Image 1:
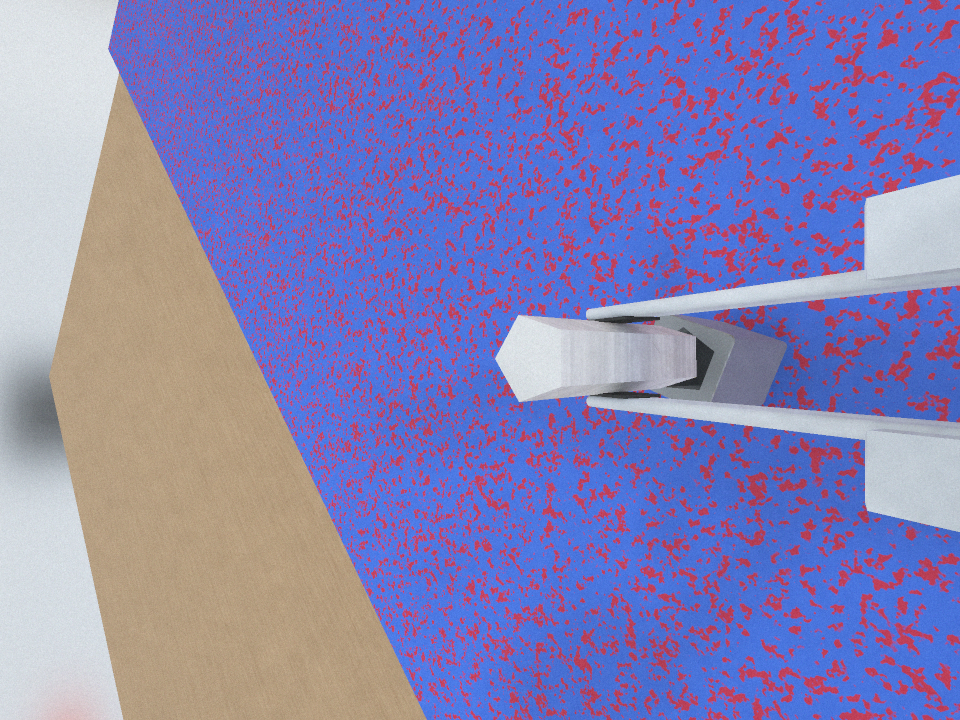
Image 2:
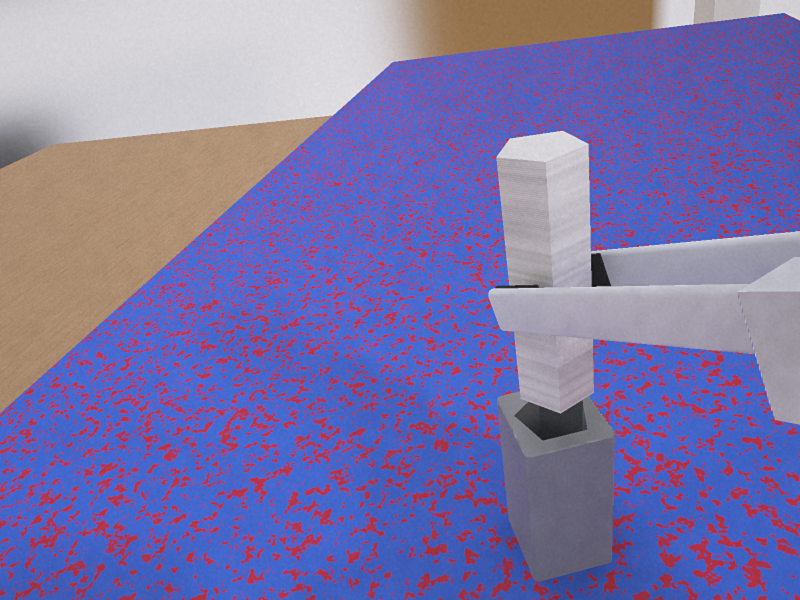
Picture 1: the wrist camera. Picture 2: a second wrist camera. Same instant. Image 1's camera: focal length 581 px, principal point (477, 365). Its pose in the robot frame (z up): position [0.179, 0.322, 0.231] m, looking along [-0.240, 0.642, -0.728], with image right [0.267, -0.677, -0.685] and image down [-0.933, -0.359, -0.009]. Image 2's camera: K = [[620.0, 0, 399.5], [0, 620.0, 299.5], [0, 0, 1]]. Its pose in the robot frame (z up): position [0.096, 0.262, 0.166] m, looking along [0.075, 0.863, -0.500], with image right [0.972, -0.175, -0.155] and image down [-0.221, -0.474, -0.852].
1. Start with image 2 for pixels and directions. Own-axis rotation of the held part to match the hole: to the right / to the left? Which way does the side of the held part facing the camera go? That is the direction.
left
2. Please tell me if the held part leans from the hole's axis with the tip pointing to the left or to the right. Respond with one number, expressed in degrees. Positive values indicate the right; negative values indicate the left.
1
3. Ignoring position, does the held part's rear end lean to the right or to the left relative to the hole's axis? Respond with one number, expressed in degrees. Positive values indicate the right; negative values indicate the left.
-1
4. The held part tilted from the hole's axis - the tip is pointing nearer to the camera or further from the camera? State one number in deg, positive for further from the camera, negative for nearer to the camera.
1
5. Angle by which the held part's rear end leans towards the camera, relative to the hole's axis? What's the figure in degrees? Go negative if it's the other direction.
1
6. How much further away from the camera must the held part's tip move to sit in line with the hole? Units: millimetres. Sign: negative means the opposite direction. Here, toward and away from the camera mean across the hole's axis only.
-1
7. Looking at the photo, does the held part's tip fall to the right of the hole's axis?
yes
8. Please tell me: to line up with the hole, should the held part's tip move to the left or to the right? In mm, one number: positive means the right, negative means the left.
-1
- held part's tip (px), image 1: (669, 357)
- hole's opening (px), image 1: (681, 360)
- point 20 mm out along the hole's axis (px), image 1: (655, 360)
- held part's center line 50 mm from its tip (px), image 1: (590, 357)
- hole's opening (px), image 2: (552, 414)
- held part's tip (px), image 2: (555, 388)
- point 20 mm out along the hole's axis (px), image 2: (550, 364)
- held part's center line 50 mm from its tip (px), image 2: (546, 245)
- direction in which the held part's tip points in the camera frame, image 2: [0.18, 0.84, 0.51]
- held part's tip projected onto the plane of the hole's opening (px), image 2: (556, 413)
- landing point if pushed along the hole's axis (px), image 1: (682, 357)
